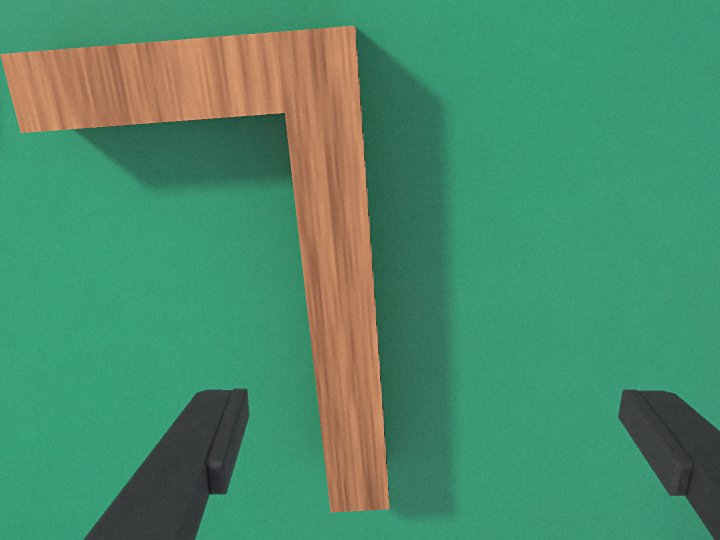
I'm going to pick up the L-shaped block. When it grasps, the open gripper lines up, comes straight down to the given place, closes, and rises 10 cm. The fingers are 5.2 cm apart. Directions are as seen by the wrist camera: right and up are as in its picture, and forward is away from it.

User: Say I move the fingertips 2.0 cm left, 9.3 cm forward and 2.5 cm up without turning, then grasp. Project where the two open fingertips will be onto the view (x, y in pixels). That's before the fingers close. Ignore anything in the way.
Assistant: (237, 246) and (417, 246)

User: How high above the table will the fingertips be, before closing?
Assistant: 1.7 cm

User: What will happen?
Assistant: It's held firmly, and lifts cleanly.

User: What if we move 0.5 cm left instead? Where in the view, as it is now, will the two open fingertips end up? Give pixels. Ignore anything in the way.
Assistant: (215, 401) and (585, 402)

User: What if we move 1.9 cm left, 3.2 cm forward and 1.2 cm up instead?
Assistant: (180, 303) and (452, 304)

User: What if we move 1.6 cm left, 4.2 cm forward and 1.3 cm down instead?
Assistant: (208, 422) and (458, 422)

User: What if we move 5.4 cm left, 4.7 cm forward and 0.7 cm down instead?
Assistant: (37, 387) and (278, 387)

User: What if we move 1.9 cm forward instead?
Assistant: (268, 378) and (573, 379)
